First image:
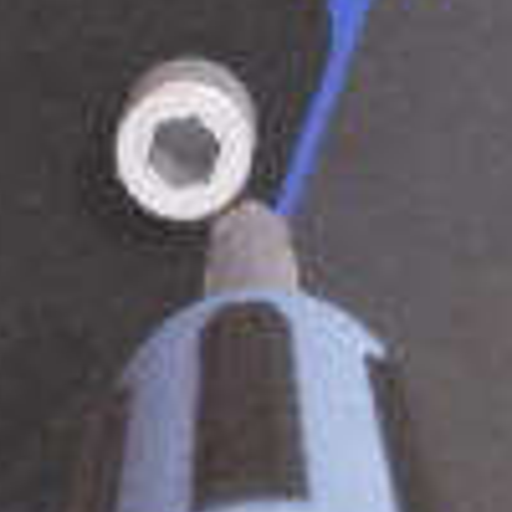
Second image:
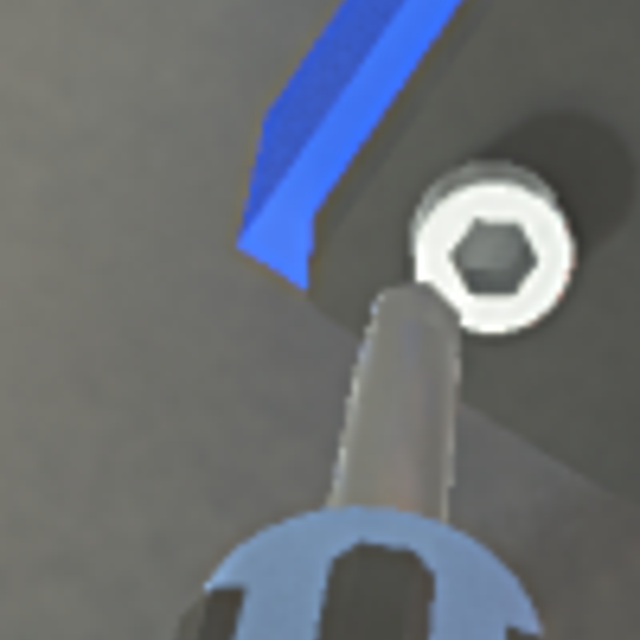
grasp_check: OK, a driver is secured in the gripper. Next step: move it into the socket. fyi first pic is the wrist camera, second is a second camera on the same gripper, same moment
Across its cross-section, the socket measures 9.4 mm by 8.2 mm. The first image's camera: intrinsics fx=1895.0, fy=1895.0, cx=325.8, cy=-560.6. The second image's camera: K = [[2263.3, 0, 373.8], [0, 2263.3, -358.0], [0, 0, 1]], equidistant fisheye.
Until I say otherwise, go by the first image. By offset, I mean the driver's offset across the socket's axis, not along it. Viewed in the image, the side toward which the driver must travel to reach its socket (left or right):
Left
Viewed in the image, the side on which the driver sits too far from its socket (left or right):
Right
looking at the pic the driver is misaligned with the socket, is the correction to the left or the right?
to the left
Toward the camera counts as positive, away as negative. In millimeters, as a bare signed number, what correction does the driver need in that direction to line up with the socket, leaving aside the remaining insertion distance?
-2
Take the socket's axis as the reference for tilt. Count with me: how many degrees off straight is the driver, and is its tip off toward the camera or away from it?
8 degrees, away from the camera.
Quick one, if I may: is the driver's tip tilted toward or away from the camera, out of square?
Away
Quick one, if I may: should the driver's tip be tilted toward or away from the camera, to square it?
Toward
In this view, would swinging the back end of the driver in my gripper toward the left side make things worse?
No
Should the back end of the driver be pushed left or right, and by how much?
Left, 2°
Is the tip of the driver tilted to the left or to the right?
The tip is tilted to the left.
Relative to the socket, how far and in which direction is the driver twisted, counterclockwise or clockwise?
It's twisted 18° counterclockwise.
